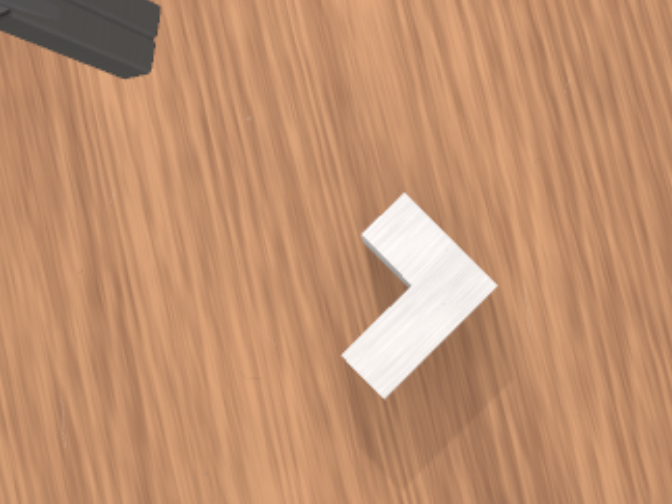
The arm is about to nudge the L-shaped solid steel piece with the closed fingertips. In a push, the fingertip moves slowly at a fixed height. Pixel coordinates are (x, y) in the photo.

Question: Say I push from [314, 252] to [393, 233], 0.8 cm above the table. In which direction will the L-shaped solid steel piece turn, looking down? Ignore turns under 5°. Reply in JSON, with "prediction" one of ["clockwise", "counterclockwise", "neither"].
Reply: {"prediction": "clockwise"}
